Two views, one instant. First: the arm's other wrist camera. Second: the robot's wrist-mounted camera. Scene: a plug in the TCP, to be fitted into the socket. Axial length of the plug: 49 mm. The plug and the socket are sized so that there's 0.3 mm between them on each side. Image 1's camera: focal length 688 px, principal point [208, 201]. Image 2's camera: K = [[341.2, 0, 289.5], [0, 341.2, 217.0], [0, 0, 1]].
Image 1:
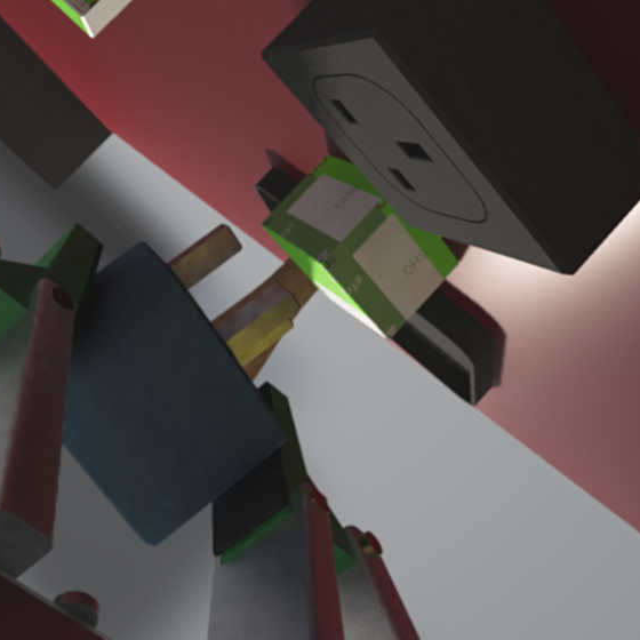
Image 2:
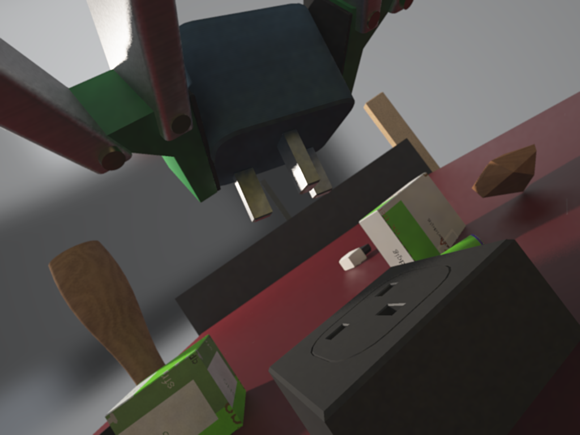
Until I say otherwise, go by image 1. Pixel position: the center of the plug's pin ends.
[275, 285]
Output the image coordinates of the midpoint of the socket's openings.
[394, 149]
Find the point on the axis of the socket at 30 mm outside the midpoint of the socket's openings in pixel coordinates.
[300, 248]
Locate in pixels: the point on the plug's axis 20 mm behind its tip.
[197, 344]
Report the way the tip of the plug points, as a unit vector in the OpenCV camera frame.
[0.80, -0.58, 0.15]
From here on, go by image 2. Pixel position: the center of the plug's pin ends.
[302, 196]
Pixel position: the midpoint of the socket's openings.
[376, 309]
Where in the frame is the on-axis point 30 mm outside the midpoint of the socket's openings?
[317, 225]
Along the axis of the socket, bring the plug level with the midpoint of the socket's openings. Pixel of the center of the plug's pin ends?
[382, 309]
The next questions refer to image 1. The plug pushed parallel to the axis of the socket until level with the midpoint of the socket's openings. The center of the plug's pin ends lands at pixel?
[403, 150]
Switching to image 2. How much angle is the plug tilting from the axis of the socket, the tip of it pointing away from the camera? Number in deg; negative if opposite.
-3.5
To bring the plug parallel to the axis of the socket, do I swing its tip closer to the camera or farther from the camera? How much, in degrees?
3.5 degrees farther
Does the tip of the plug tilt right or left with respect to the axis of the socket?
Left
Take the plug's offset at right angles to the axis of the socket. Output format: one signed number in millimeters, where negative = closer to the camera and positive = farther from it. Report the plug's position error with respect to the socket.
-3.1
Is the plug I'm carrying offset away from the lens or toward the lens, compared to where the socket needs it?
It's offset toward the lens.
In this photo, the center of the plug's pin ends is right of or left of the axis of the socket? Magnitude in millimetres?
1.3 mm right
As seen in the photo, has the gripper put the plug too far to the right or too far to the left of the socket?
It has put it too far to the right.
